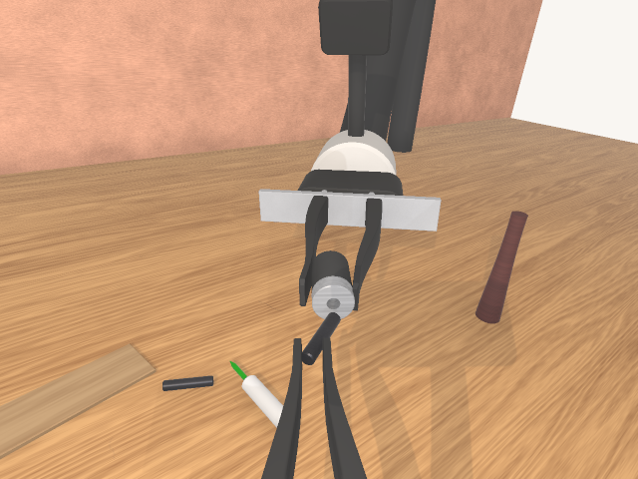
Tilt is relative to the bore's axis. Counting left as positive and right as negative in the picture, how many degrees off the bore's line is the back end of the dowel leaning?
25.0°

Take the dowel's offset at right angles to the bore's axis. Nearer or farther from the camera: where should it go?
farther

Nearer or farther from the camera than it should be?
nearer

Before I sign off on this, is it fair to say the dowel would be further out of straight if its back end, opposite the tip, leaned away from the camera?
No
